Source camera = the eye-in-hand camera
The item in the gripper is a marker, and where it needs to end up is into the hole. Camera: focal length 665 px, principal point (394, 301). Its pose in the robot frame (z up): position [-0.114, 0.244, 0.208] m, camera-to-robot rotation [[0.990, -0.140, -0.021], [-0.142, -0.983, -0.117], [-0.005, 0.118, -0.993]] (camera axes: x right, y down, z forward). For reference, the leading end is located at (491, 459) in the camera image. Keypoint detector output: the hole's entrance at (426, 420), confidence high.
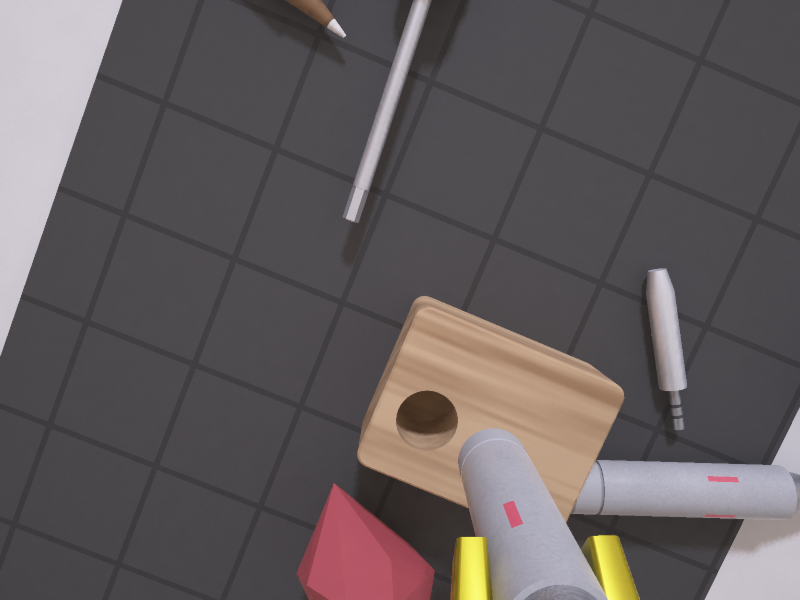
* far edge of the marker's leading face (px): (499, 487)
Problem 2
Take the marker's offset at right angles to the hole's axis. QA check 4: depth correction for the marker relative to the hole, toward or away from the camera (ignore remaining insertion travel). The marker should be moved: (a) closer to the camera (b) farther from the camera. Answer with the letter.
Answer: a
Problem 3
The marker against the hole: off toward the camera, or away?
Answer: away
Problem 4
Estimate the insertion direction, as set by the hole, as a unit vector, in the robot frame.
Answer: [0.00, 0.00, -1.00]
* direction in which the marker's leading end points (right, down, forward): [0.00, -0.13, 0.99]
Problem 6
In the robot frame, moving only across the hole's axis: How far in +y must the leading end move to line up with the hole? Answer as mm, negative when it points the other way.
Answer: 4
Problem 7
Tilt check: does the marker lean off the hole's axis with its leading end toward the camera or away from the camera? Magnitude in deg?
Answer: 1° toward
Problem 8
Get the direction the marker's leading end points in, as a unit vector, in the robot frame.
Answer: [0.00, 0.01, -1.00]
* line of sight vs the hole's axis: 17°
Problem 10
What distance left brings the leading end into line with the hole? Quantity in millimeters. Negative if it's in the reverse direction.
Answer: 13
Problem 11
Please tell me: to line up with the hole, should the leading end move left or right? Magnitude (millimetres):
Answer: 13 mm left
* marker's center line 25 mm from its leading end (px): (509, 504)
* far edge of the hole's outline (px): (435, 449)
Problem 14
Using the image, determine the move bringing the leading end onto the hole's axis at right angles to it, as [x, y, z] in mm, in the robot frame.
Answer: [-14.1, 4.2, 0.0]
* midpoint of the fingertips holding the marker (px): (532, 548)
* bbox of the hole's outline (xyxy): [396, 390, 457, 450]
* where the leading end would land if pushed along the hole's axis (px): (479, 428)
